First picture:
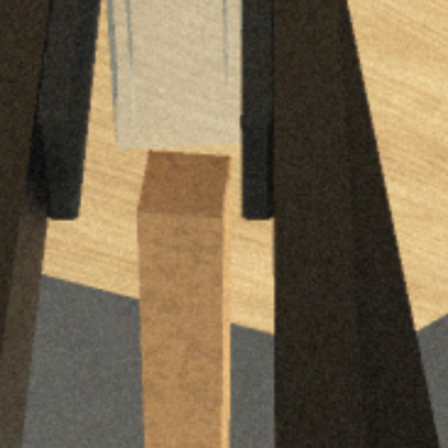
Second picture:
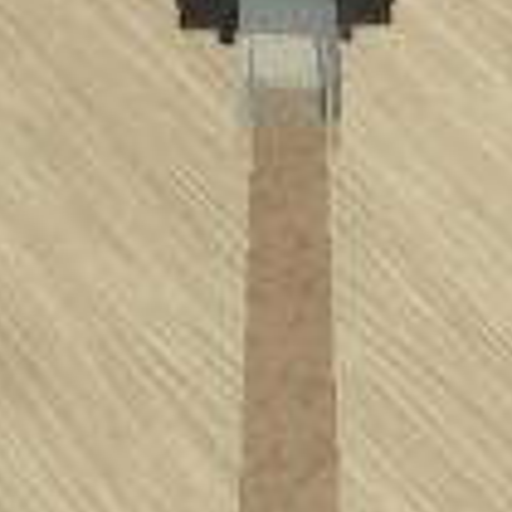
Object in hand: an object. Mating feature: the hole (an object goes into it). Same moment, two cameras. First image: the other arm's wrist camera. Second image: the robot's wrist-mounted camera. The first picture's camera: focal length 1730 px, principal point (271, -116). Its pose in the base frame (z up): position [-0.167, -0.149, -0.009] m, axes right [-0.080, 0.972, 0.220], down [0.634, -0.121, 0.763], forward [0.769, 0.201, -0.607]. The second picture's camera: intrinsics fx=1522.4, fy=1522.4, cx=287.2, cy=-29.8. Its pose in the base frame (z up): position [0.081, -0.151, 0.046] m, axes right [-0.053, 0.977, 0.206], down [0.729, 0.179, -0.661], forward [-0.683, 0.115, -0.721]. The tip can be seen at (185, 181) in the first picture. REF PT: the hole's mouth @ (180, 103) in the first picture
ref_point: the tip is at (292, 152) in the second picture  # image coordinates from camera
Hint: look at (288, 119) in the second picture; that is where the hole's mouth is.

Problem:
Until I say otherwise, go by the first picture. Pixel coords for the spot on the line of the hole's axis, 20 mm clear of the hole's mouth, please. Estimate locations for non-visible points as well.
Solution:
(187, 257)
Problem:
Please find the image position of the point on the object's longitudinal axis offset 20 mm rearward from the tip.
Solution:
(186, 319)
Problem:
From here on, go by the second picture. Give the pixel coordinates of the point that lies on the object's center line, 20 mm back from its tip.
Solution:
(293, 278)
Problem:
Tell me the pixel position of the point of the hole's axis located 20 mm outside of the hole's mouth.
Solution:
(293, 227)
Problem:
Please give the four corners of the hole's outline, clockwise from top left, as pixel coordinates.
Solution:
(252, 87), (328, 89), (323, 150), (250, 149)
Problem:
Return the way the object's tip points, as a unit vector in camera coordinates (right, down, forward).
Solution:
[0.00, -0.53, 0.85]
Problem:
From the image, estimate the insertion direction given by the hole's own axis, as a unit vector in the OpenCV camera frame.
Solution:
[-0.02, -0.48, 0.87]
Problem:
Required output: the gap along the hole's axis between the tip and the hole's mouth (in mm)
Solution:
8
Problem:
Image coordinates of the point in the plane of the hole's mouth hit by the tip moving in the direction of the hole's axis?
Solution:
(290, 109)
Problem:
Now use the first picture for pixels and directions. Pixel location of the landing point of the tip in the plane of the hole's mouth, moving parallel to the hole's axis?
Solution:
(182, 113)
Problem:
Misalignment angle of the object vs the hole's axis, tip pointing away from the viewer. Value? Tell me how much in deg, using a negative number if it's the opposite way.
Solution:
-3
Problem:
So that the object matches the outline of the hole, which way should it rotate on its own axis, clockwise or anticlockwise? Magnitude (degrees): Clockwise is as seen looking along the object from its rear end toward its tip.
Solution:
9° clockwise
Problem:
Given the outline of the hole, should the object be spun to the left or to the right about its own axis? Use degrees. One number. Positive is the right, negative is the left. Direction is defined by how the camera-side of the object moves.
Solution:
9
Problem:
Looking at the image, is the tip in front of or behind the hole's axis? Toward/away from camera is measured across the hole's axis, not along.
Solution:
In front
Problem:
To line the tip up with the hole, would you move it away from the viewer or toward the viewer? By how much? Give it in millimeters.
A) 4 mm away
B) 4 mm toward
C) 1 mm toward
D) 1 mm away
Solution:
D
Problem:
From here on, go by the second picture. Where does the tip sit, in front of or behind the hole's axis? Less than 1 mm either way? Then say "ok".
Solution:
In front
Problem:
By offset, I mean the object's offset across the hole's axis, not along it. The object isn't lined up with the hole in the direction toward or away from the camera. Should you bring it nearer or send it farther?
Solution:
Farther
